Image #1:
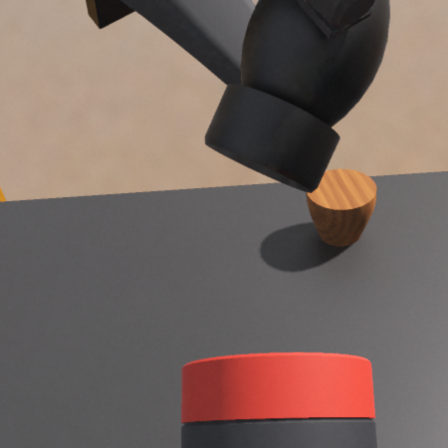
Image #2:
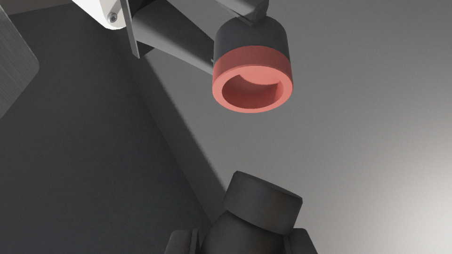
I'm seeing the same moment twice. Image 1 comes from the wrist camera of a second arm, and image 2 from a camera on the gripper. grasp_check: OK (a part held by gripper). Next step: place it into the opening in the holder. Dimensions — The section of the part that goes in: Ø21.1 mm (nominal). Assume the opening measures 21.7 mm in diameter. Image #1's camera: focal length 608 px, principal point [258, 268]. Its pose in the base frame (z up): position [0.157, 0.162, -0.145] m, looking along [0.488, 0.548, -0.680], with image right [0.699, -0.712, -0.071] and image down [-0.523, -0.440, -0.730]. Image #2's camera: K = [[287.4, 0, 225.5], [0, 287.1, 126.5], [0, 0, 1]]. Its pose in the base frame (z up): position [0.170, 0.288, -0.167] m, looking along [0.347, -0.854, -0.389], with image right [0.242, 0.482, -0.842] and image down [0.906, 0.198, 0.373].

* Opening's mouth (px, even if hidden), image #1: [276, 365]
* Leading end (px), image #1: [258, 168]
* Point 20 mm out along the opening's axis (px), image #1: [272, 239]
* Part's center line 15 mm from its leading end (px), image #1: [295, 87]
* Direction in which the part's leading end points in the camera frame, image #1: [-0.41, 0.91, 0.08]
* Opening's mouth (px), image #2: [252, 92]
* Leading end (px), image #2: [268, 183]
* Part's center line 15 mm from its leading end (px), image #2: [249, 233]
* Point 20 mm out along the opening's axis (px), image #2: [254, 143]
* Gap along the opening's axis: 33.8 mm
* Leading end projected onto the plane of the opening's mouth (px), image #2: [262, 89]
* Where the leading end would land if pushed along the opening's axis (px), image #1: [263, 367]
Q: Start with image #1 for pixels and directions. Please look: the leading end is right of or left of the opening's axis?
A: Left
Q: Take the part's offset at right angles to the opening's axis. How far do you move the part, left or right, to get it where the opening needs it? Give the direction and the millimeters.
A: 1.9 mm right
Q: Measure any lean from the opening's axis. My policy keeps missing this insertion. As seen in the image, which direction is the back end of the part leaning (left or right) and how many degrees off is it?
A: Right, 26 degrees
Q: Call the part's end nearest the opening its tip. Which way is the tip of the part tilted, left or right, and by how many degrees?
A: Left, 26 degrees
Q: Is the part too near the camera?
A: No
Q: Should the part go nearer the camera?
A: Yes
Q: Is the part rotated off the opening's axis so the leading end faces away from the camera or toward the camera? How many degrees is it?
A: 20° away
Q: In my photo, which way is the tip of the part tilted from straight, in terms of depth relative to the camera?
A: Away from the camera
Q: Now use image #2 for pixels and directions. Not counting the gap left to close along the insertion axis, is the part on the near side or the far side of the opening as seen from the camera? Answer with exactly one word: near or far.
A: near
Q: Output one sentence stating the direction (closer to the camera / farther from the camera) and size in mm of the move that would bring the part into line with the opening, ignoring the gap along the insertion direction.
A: Move it 1.0 mm farther from the camera.
